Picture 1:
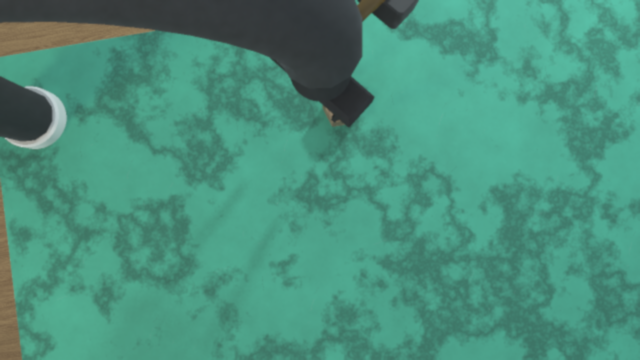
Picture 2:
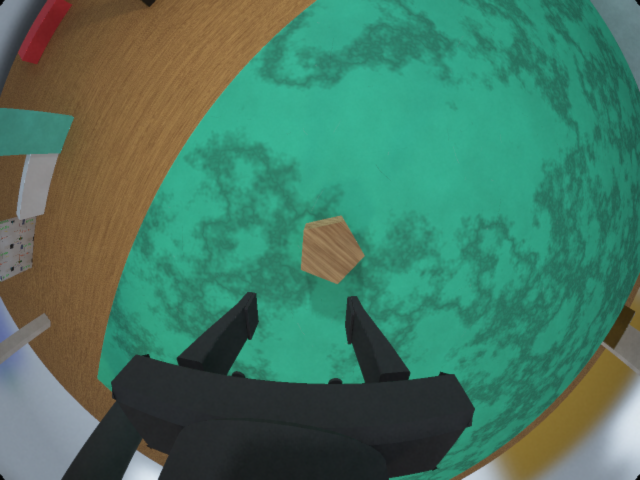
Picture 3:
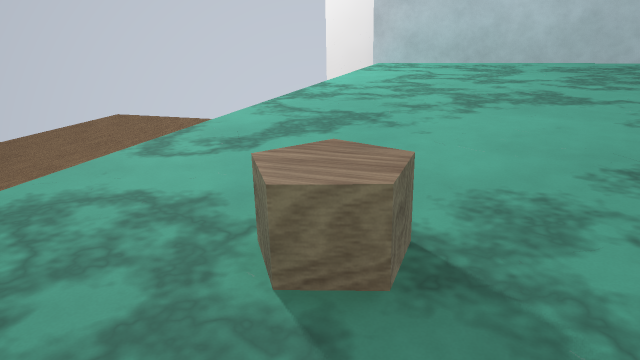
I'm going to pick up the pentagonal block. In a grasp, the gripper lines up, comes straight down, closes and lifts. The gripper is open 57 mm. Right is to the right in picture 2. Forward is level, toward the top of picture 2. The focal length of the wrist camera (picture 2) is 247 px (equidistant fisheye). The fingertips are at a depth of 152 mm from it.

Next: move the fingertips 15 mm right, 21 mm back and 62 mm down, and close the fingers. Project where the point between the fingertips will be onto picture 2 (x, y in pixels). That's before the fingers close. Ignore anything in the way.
(323, 296)

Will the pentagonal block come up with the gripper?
No.

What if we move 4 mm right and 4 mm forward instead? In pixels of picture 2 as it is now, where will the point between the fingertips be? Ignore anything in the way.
(308, 305)

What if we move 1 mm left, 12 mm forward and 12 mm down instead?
(299, 285)

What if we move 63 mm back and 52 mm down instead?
(307, 339)

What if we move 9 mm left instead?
(287, 309)

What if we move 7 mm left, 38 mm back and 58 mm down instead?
(299, 313)

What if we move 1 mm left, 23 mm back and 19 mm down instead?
(302, 324)

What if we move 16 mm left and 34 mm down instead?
(284, 287)
